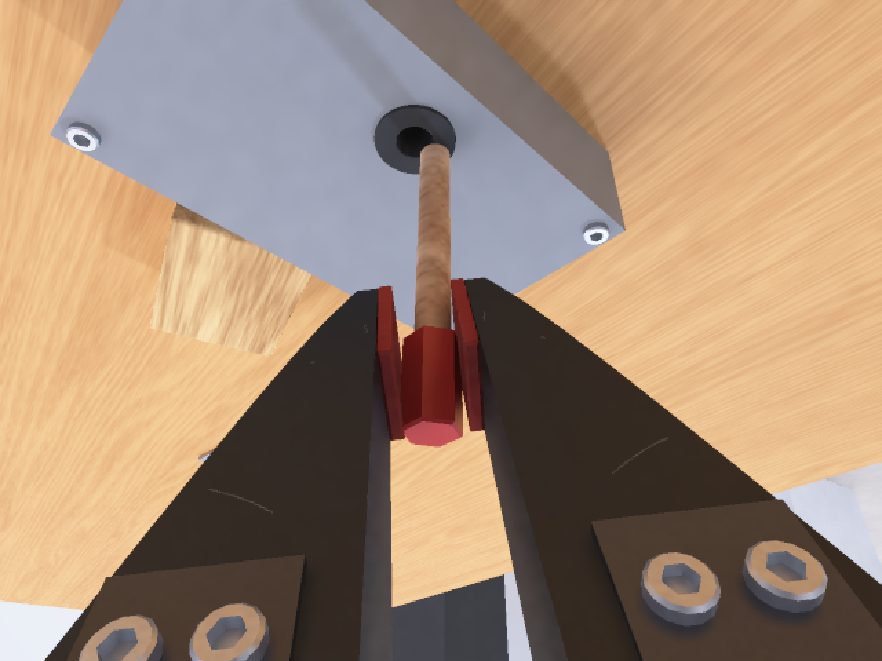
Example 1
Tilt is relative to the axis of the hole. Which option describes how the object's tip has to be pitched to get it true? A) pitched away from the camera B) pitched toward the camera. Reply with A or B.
B
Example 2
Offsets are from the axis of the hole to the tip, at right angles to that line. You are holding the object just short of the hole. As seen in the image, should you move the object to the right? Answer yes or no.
No
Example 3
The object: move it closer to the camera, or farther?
Closer
